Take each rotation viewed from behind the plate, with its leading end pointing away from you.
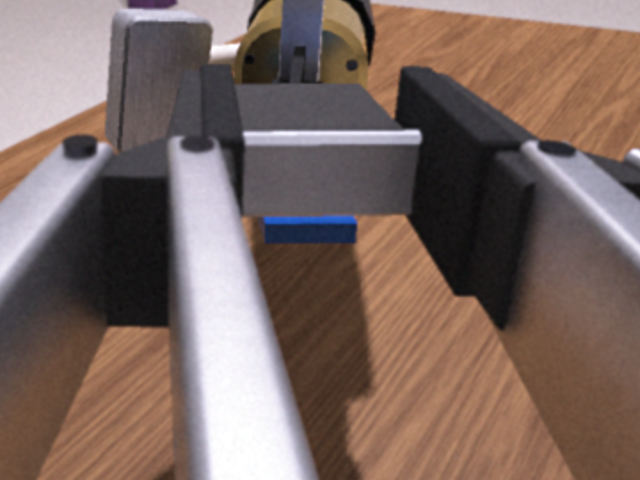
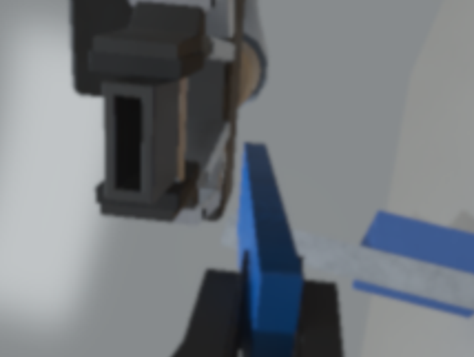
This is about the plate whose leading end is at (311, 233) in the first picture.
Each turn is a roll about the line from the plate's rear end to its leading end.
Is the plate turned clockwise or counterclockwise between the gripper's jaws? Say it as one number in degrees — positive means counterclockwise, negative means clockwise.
-0.1
